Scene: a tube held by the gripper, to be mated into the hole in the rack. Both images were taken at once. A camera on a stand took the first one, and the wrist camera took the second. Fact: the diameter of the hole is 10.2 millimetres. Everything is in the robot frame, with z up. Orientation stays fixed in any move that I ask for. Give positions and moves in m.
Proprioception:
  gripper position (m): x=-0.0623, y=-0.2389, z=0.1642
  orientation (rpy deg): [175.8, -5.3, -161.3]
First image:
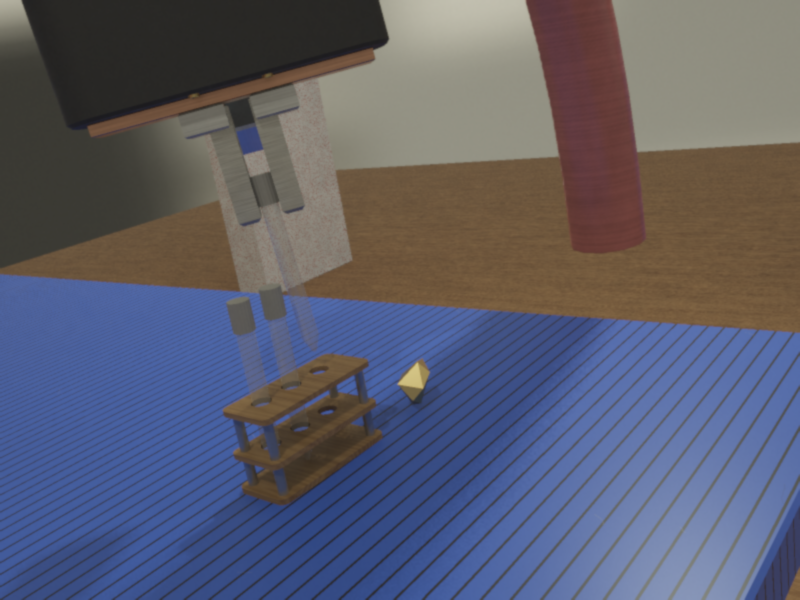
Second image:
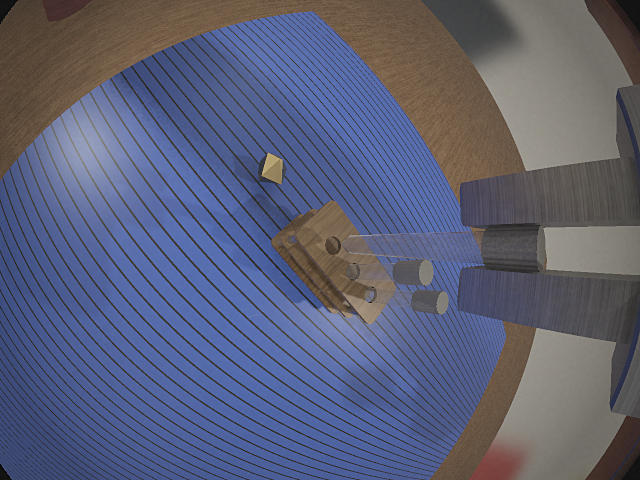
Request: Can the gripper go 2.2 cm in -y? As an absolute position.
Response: x=-0.0623, y=-0.2609, z=0.1642

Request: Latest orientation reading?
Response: [175.8, -5.3, -161.3]
